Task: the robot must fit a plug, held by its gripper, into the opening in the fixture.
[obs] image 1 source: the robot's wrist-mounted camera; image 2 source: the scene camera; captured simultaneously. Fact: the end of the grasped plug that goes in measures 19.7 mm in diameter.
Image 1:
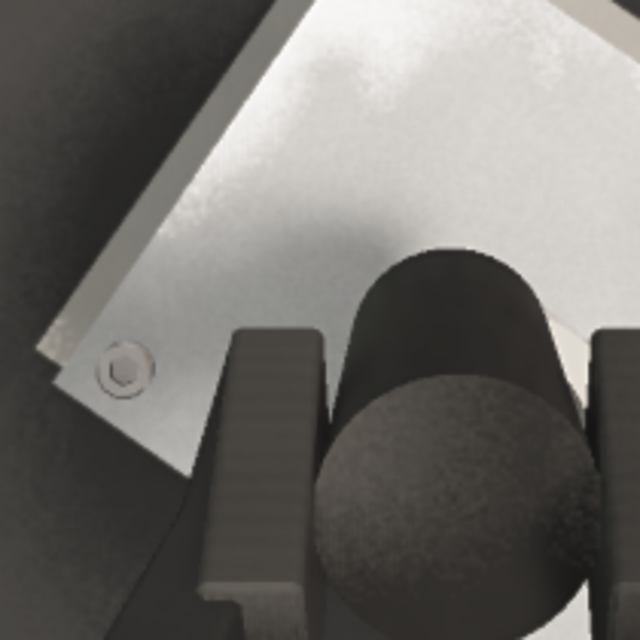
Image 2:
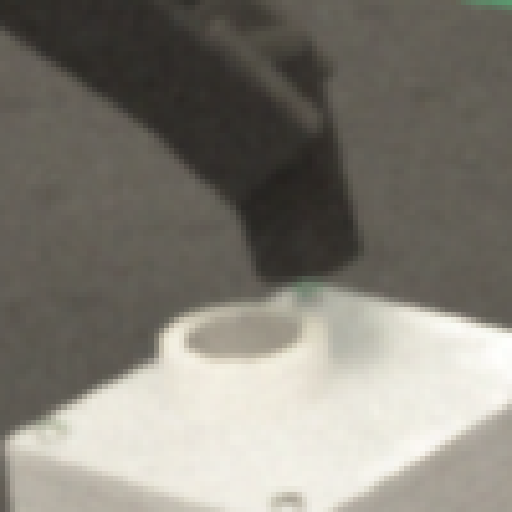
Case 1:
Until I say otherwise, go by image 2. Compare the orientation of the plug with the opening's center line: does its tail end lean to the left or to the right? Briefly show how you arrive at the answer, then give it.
Tip at [310, 259]
10 mm back along its center line: [294, 205]
If it were straight, that would be at [305, 203]
The difference has a component of 11.6 px to the left
At about 6.13 px/mm, that's 11.6 / 6.13 = 1.9 mm
Its tail end leans asin(1.9 / 10) = 11° that way, so its tip points to the right
Final answer: Left
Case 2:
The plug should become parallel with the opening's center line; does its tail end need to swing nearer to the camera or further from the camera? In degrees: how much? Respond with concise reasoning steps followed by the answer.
If it were straight, the plug would be seen about 67° from end-on
It's seen about 69° from end-on
Its tail end leans 69 - 67 = 2° further from the camera, so its tip points nearer to the camera
Final answer: Nearer, 2°
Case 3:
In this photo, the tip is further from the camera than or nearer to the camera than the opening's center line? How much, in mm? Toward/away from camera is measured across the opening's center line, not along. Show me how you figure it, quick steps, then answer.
Tip at [310, 259], opening at [243, 337]
Gap along the axis ≈ 11.7 mm
Pushed straight in, it lands at [315, 324]
Its miss has a component of 5.9 px further from the camera
Scale that way ≈ 2.42 px/mm
Offset = 5.9 / 2.42 = 2.4 mm
Final answer: Further, 2.4 mm
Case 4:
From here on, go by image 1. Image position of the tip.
[450, 344]
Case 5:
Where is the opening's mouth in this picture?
[491, 447]
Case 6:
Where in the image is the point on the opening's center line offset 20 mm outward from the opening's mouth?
[498, 492]
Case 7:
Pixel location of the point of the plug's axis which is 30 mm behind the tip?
[456, 474]
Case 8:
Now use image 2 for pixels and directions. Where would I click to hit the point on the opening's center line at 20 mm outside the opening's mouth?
[233, 225]
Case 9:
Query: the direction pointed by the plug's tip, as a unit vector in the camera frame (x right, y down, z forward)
[0.28, 0.89, 0.36]
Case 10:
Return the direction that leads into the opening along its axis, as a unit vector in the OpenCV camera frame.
[0.09, 0.92, 0.39]
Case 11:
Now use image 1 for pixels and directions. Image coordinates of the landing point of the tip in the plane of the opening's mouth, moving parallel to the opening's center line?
[449, 328]
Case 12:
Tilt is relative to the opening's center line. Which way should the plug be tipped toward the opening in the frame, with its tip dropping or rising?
dropping
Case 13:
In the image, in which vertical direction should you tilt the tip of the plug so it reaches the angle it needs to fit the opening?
Down
